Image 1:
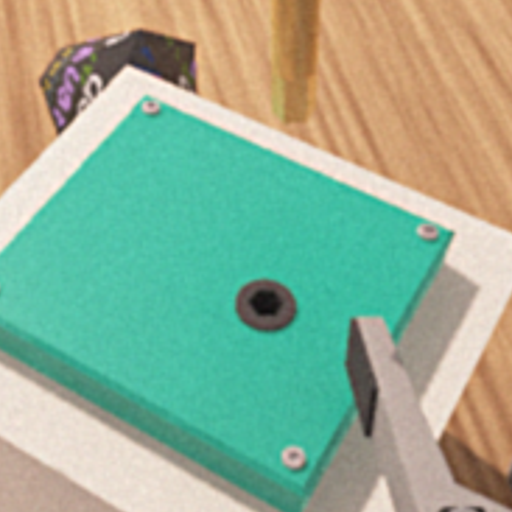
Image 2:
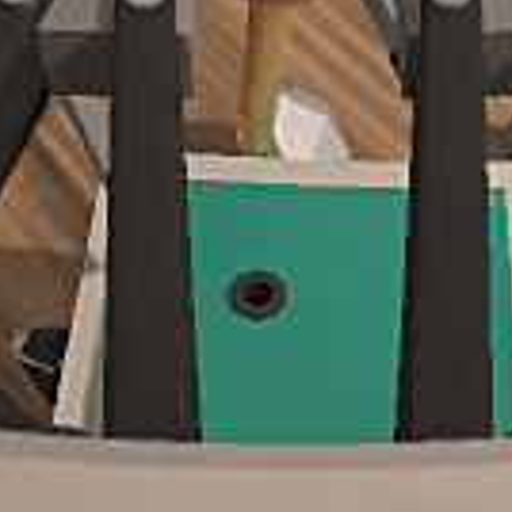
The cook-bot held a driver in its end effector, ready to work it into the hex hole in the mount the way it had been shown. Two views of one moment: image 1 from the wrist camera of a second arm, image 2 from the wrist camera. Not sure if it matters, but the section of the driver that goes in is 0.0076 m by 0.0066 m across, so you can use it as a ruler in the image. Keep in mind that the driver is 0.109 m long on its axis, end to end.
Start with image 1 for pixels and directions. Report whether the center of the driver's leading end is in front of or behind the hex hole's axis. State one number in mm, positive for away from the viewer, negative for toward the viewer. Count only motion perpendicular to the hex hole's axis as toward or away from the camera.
-0.2
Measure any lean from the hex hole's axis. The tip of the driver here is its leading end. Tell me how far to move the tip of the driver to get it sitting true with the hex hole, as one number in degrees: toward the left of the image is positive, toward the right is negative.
6°
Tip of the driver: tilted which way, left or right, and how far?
6° to the right
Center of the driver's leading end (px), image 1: (293, 111)
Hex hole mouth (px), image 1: (265, 302)
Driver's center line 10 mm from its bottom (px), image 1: (294, 65)
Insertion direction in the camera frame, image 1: [-0.01, 0.59, 0.81]
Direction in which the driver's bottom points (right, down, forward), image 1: [0.09, 0.61, 0.79]
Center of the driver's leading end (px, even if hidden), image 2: (253, 142)
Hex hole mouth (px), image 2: (257, 293)
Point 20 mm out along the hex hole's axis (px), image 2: (255, 246)
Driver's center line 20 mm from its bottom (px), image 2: (262, 75)
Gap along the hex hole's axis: 57.4 mm
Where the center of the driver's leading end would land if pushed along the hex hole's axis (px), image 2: (260, 291)
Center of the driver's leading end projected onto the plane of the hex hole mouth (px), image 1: (262, 303)
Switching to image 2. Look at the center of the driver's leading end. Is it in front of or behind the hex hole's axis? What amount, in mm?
0.4 mm behind
